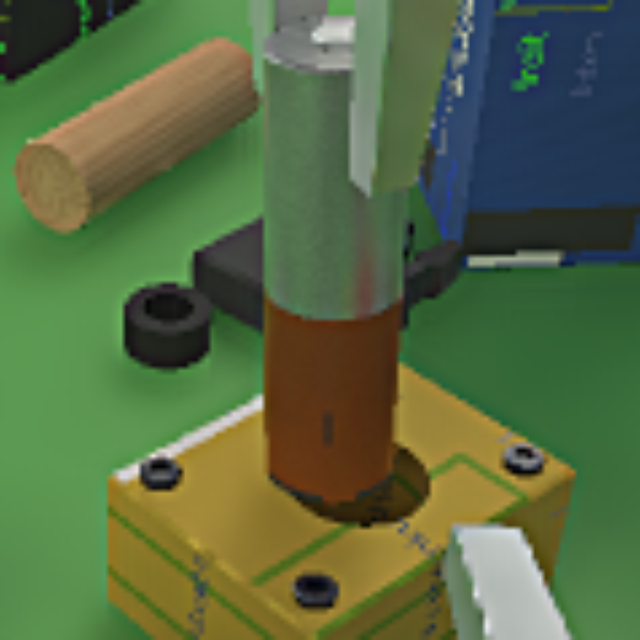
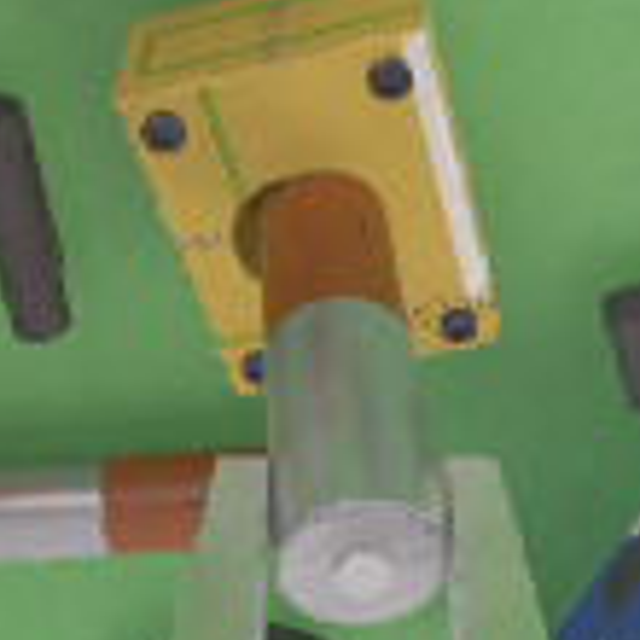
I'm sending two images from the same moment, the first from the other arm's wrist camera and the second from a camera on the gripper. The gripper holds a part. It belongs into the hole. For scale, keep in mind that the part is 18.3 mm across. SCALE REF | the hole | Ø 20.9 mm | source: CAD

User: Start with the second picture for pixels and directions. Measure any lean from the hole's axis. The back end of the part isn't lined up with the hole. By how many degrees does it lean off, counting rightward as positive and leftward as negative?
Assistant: +4.0°
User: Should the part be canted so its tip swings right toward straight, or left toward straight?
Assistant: Right
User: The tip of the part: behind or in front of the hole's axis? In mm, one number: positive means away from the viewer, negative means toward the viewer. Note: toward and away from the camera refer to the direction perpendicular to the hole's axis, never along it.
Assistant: -3
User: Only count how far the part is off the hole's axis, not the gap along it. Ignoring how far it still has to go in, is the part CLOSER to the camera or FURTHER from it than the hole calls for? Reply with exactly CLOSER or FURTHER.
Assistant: CLOSER
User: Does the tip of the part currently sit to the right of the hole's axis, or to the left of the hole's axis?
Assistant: Right
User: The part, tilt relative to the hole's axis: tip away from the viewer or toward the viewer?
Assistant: Away
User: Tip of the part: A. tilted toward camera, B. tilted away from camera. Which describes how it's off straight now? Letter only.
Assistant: B
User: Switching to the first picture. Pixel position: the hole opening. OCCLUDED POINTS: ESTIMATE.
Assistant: [357, 478]
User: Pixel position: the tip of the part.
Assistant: [328, 465]
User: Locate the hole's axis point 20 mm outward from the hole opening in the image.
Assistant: [370, 367]
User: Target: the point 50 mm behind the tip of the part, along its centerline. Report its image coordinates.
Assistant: [336, 152]
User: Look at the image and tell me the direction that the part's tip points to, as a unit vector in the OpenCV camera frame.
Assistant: [0.05, 0.83, 0.56]
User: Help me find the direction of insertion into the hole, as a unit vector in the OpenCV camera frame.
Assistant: [-0.01, 0.79, 0.61]
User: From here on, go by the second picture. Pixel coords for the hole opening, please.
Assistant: [304, 239]
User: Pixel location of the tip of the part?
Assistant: [324, 225]
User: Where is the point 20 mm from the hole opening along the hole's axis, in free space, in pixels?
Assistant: [301, 325]
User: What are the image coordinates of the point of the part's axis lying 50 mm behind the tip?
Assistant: [352, 467]
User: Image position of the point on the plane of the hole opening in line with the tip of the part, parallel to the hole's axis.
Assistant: [324, 220]
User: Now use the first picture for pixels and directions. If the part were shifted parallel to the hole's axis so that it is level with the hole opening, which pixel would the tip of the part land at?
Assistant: [328, 472]
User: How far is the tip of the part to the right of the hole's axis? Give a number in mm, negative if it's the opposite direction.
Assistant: -4
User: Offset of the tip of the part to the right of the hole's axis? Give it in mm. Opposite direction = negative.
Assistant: -4
